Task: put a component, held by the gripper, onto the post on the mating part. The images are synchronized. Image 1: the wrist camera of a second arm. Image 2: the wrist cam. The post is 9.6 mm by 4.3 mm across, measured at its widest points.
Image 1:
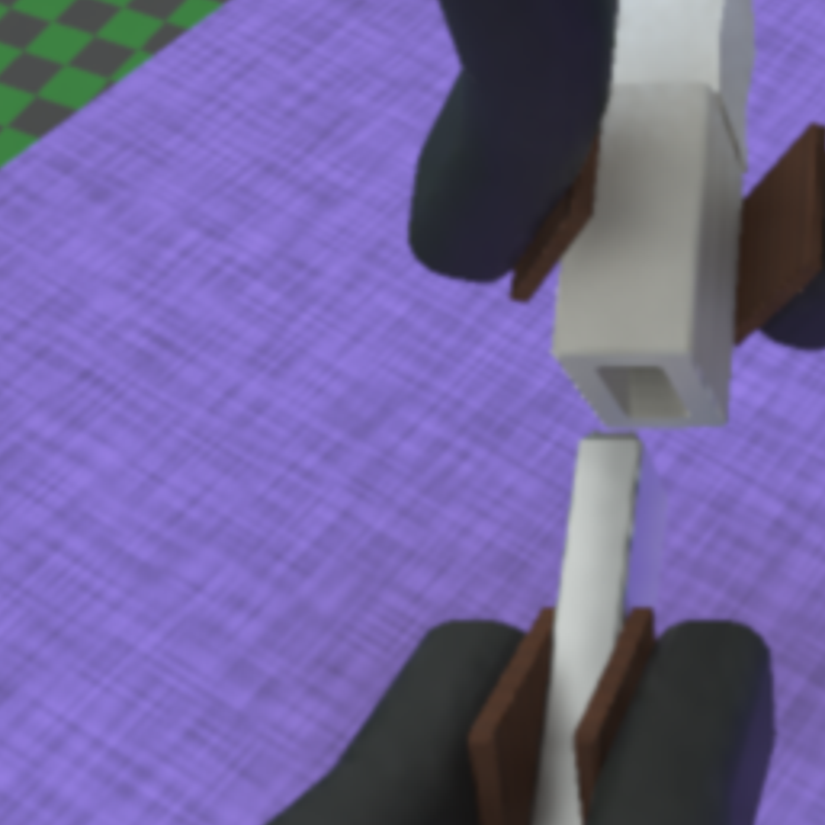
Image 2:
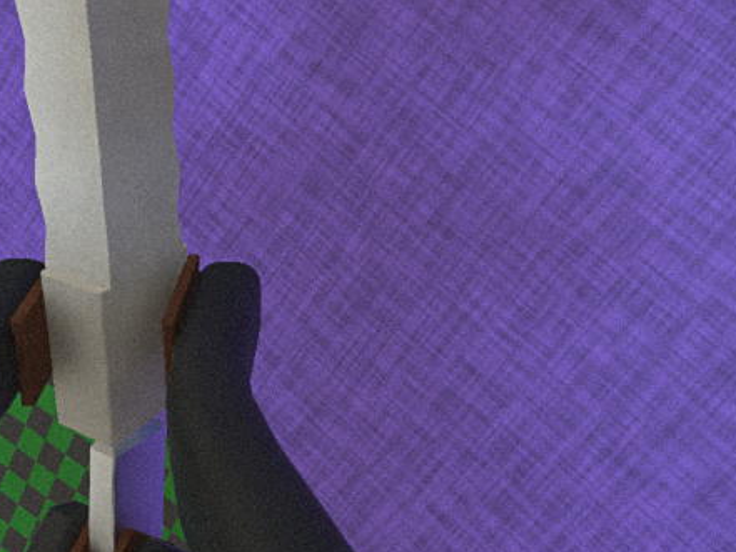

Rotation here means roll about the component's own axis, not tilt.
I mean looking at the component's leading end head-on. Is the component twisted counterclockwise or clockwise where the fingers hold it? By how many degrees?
Counterclockwise, 31°
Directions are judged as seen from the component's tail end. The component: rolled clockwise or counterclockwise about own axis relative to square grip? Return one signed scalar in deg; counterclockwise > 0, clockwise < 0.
-31
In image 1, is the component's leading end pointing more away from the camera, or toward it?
Toward
